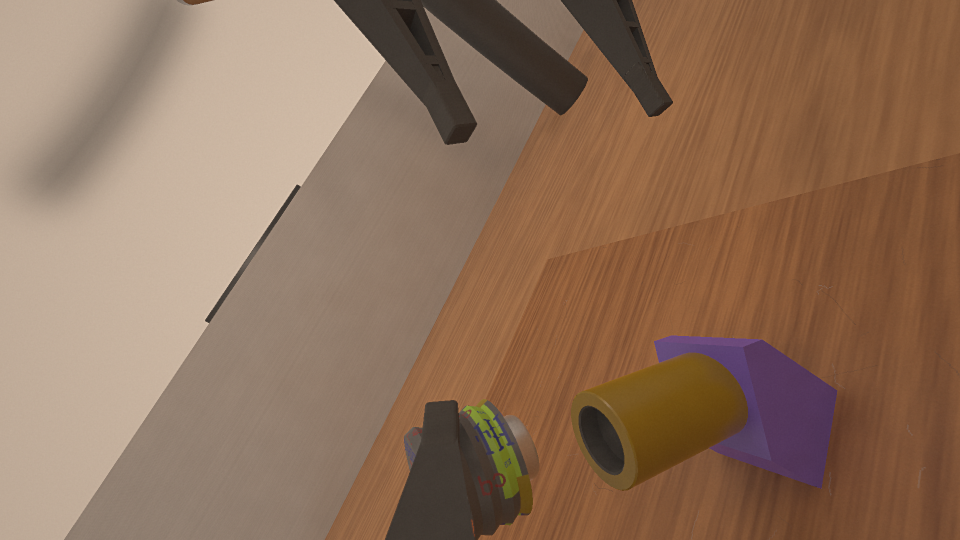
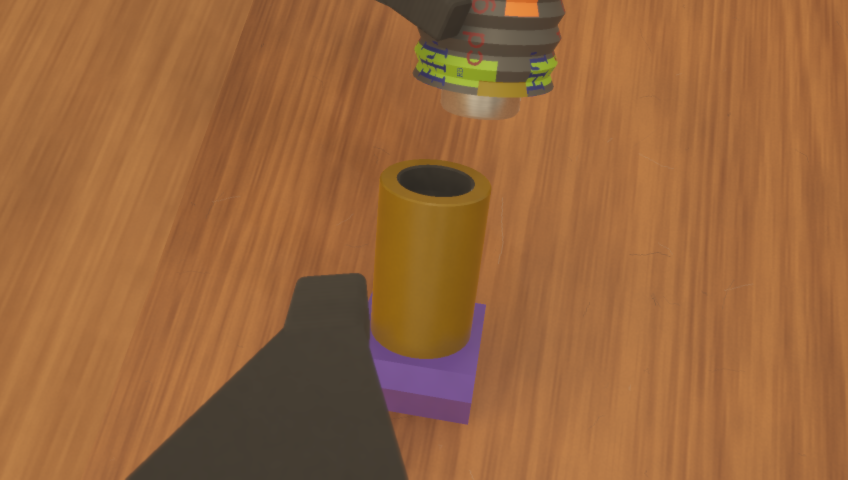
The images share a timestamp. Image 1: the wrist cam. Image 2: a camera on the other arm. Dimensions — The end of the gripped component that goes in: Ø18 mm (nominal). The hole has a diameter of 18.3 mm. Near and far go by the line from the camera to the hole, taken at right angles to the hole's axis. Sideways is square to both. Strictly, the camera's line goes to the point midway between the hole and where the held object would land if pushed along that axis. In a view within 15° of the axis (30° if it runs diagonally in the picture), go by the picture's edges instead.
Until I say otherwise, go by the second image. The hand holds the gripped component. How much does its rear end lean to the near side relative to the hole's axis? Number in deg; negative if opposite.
-3
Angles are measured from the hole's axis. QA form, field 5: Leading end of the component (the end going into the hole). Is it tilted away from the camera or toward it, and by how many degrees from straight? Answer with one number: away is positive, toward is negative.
-3°
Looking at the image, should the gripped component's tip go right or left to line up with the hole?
left
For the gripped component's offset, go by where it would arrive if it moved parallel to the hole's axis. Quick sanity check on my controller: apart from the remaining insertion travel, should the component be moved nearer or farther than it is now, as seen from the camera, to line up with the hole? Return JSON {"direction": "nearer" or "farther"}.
{"direction": "farther"}
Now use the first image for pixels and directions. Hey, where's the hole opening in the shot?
(599, 439)
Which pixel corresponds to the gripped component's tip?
(522, 444)
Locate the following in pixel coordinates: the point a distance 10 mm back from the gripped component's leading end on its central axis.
(492, 459)
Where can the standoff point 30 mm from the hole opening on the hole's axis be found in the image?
(508, 479)
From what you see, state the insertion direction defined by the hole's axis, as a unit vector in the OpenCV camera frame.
[0.91, -0.18, 0.37]
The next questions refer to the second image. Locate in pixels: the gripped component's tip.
(479, 108)
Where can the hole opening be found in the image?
(435, 180)
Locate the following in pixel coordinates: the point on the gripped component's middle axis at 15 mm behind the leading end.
(487, 41)
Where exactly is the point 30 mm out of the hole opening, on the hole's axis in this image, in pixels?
(448, 58)
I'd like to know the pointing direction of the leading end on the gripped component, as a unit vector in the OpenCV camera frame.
[-0.08, 0.90, 0.43]
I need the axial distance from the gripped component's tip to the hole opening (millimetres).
20.4 mm
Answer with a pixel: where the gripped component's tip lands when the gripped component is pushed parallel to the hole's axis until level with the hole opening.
(469, 190)
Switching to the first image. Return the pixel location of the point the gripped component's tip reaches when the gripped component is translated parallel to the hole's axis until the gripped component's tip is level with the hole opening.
(579, 421)
